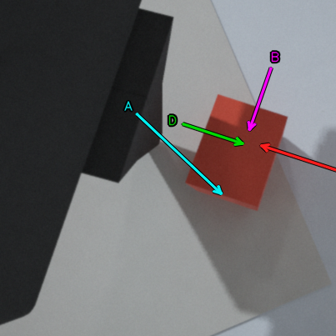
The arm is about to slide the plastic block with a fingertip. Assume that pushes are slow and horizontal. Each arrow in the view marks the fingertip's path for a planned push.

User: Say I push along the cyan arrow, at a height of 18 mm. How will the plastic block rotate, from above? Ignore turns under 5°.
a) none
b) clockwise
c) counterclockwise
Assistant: c
